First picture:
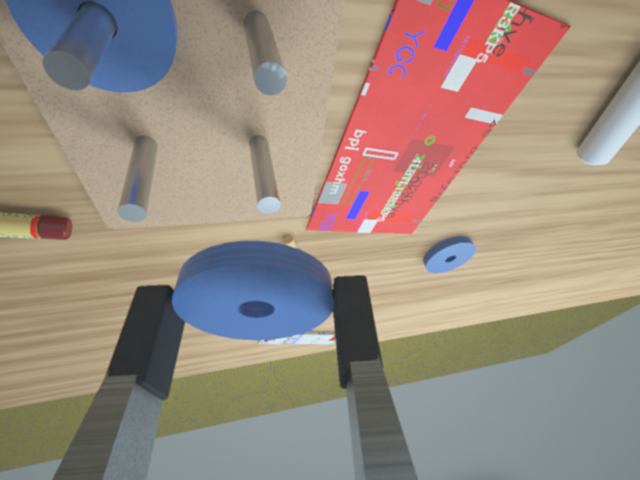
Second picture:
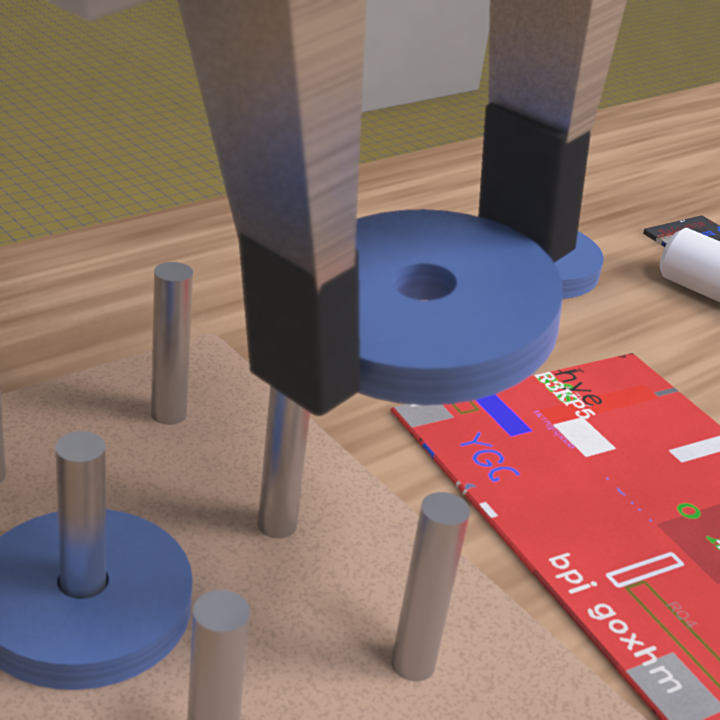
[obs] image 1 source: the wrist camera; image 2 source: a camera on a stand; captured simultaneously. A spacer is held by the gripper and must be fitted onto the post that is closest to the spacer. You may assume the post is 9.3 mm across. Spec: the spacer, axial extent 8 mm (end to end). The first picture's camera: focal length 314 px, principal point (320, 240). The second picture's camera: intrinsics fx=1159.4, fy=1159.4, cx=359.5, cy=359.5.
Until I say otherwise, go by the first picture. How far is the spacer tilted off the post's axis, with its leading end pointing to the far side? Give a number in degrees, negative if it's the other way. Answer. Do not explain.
1

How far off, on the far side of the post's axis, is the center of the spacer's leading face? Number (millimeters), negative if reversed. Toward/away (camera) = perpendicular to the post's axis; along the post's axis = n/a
-7

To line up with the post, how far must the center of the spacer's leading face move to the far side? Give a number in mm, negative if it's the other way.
7

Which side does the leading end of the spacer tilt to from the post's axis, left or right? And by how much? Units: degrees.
9 degrees right

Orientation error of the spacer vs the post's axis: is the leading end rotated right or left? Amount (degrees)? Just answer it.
9 degrees right

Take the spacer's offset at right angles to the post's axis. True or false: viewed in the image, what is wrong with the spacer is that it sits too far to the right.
False

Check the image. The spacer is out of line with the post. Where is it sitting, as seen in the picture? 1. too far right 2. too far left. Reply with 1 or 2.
2
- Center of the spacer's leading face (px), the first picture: (258, 286)
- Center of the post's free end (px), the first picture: (269, 205)
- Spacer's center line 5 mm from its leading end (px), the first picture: (256, 301)
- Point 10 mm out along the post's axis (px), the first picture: (272, 223)
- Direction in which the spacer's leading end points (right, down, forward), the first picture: [-0.06, -0.77, 0.63]
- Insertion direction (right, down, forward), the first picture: [-0.21, -0.77, 0.60]
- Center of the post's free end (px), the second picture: (445, 508)
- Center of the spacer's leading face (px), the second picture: (423, 318)
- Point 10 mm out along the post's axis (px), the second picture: (454, 466)
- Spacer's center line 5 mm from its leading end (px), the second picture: (424, 294)
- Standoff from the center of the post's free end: 41 mm
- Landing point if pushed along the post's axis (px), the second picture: (391, 503)
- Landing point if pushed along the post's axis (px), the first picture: (247, 194)

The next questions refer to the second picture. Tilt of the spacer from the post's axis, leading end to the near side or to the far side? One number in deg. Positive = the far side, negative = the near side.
7

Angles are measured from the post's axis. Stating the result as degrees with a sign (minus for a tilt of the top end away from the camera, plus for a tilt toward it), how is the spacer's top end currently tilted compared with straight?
+7°

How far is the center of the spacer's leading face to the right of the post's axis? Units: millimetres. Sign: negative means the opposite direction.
-10
